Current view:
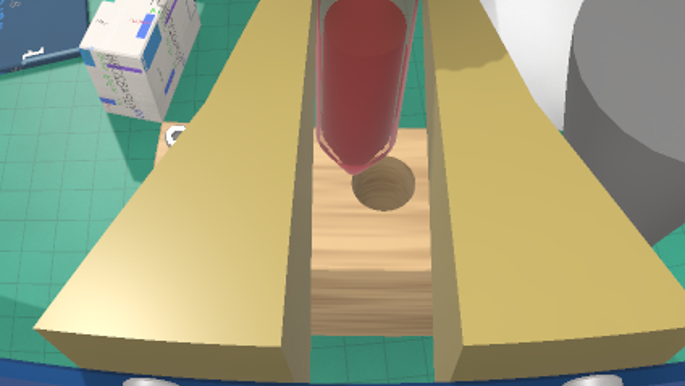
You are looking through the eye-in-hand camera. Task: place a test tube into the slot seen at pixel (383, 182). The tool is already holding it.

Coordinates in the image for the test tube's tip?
(353, 166)
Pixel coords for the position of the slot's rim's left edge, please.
(351, 181)
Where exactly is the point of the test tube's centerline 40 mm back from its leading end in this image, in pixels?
(364, 38)
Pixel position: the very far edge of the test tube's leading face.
(353, 158)
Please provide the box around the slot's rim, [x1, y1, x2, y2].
[351, 155, 415, 211]
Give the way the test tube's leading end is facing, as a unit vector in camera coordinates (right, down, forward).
[-0.08, 0.67, 0.74]
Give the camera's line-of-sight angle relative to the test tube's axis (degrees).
30°
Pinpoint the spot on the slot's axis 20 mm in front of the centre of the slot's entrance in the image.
(386, 139)
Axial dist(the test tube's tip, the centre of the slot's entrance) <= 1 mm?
No
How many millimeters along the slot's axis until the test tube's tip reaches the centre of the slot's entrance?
33 mm
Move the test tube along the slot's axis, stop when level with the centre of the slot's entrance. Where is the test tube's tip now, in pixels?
(353, 235)
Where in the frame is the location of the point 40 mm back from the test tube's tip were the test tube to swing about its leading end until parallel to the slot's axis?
(353, 38)
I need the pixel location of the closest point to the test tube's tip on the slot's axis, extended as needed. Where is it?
(388, 107)
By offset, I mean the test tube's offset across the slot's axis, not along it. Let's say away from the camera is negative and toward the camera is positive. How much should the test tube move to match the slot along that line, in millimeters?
-14 mm
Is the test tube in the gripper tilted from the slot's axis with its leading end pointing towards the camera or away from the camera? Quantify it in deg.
0°
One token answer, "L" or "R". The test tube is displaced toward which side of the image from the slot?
L
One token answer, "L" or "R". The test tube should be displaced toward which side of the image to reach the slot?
R
